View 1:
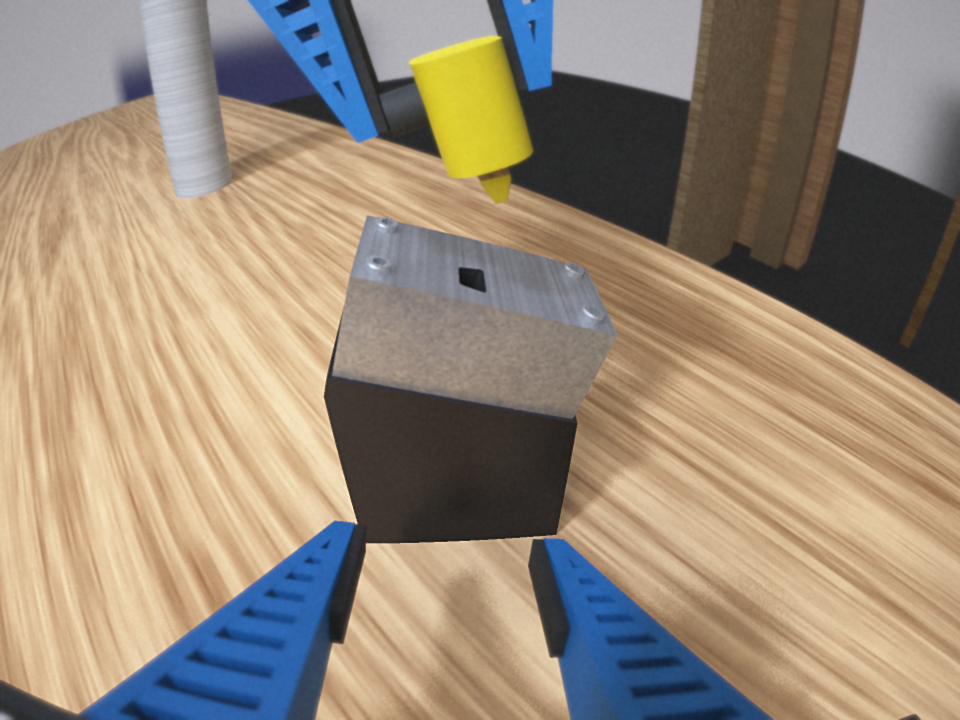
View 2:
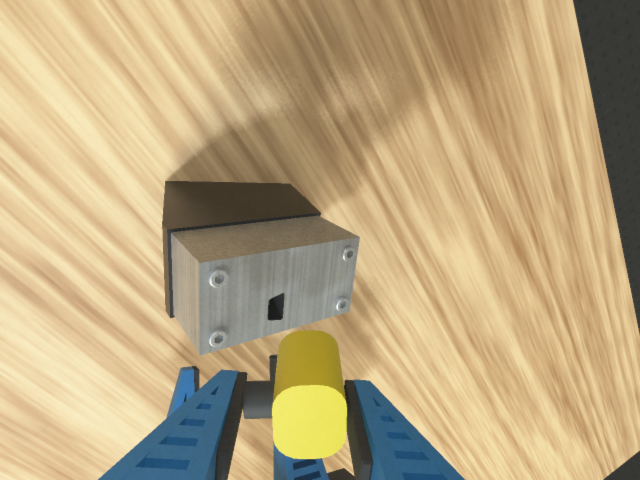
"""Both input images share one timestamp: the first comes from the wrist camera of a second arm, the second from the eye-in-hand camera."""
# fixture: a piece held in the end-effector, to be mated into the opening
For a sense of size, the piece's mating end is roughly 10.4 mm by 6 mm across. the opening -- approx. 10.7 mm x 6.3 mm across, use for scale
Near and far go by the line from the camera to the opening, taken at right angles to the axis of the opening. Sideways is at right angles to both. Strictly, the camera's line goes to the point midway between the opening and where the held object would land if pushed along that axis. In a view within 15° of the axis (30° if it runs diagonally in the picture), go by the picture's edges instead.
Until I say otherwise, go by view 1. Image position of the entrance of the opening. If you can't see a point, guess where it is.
(472, 278)

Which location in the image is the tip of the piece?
(499, 199)

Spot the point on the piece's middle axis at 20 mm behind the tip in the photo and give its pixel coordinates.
(472, 110)

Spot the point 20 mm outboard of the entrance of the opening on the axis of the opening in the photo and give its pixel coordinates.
(498, 199)

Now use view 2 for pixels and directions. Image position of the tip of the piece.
(308, 343)

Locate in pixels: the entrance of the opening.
(275, 308)

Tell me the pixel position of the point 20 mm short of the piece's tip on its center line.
(309, 386)

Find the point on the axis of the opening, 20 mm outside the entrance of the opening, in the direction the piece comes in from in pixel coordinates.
(307, 337)

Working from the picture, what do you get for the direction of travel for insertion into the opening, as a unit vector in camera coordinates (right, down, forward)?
[-0.57, -0.34, 0.75]

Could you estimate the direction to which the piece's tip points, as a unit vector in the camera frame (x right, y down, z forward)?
[-0.04, -0.33, 0.94]

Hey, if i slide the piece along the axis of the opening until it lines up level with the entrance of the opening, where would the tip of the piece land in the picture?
(275, 312)

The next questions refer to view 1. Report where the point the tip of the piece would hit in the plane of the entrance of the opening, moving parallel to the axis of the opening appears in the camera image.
(471, 281)

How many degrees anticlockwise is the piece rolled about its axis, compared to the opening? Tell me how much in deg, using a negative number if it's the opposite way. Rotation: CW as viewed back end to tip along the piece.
4.9

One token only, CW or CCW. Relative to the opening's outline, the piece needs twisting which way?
CW

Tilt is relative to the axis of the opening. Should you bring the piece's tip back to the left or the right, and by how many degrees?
The left, 32.5°

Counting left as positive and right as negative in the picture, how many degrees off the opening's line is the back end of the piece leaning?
32.5°

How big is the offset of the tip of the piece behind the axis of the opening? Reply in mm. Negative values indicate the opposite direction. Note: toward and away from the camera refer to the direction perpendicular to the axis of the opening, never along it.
-2

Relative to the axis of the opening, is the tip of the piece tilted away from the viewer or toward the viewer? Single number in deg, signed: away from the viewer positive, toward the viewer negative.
6.4

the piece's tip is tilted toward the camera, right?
no

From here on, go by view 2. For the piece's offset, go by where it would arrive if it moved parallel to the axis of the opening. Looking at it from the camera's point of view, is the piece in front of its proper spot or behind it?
behind

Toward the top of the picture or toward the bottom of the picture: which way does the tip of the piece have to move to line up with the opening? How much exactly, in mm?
1 mm up
